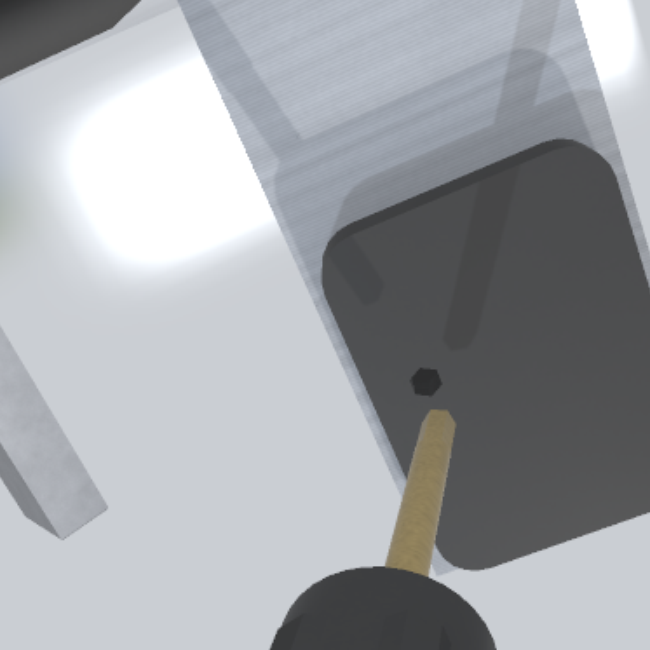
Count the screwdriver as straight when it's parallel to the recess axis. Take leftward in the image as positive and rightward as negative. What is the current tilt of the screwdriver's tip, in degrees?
-10°
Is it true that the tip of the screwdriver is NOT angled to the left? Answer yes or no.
yes
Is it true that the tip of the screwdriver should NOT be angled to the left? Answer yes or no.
no
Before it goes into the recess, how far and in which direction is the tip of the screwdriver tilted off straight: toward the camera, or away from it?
3° away from the camera
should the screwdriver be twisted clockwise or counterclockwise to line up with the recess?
clockwise
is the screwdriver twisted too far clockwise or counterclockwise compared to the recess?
counterclockwise
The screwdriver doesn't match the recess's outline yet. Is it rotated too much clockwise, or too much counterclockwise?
It's rotated too much counterclockwise.
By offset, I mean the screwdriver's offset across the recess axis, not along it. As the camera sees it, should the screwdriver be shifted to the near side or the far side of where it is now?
the near side
